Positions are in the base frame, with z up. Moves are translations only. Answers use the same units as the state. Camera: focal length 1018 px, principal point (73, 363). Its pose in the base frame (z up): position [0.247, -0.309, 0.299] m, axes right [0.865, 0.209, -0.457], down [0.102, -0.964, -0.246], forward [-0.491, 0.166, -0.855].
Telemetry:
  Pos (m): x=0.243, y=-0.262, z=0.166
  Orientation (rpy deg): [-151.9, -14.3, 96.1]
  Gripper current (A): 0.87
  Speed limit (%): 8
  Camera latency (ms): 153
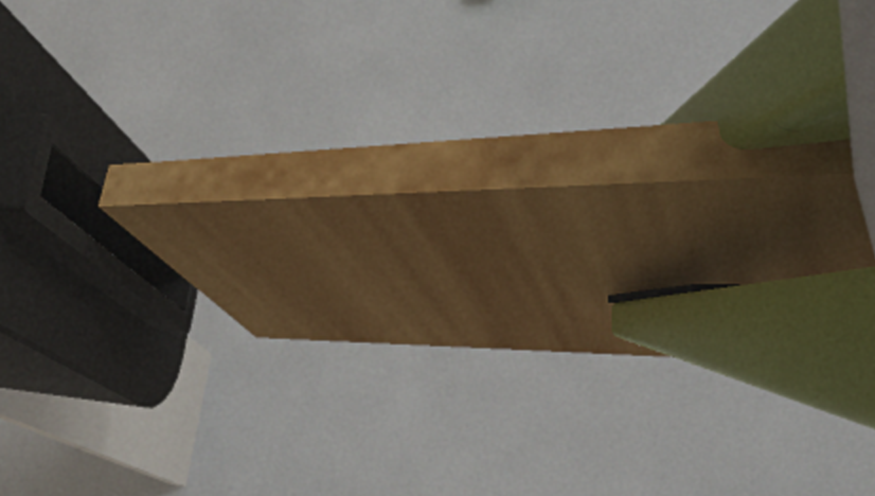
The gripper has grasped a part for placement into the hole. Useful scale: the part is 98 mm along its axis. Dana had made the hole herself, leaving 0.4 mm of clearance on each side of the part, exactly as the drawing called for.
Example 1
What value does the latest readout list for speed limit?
8%
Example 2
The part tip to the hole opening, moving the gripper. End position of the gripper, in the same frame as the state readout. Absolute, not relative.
x=0.236, y=-0.262, z=0.174
